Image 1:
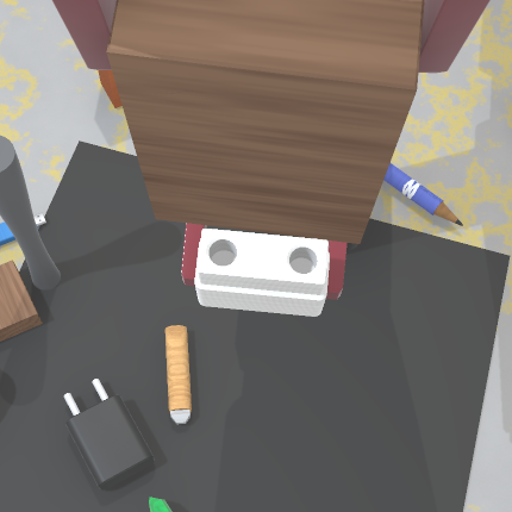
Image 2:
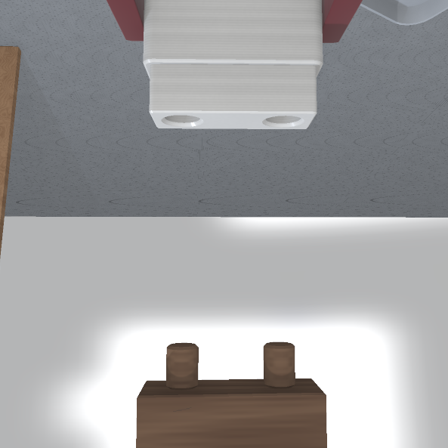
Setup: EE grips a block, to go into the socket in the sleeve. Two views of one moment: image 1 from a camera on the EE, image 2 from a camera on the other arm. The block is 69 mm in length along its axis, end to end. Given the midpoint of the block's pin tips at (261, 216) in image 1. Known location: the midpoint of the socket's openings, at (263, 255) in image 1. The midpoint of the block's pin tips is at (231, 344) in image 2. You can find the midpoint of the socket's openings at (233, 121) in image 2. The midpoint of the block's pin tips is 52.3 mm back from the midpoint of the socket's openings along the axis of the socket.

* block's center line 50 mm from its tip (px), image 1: (265, 94)
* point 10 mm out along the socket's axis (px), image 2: (233, 164)
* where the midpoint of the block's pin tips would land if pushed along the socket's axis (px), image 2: (231, 132)
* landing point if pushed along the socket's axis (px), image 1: (258, 289)
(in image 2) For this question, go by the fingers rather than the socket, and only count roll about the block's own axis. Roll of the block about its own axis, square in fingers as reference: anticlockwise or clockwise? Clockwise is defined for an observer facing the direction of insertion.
clockwise
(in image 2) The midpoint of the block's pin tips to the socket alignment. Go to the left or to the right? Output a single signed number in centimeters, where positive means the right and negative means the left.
0.05
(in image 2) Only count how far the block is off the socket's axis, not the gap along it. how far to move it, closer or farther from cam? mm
closer, 10.2 mm
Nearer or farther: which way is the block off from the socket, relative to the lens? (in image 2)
Farther
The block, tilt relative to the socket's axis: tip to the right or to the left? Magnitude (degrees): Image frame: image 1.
0.0°
